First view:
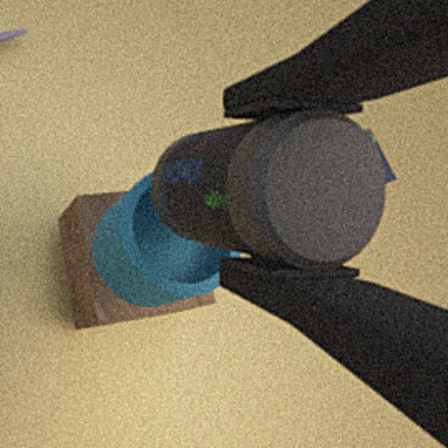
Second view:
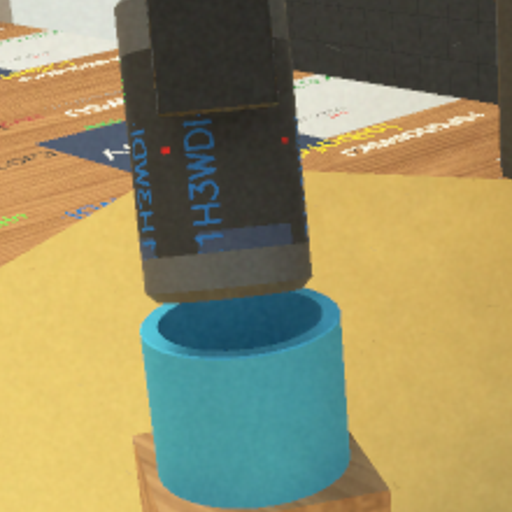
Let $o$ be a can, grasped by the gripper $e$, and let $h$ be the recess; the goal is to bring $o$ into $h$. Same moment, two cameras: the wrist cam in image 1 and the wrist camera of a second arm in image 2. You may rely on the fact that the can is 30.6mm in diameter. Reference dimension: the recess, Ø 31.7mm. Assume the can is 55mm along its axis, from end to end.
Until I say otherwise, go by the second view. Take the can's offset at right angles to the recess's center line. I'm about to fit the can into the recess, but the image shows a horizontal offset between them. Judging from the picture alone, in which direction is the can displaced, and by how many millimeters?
Left, 1 mm.
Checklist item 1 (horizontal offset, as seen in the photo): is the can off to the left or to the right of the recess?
Left
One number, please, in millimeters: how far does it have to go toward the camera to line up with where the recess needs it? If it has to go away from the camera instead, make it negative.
-10 mm
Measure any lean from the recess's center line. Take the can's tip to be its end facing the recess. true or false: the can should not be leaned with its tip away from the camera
false
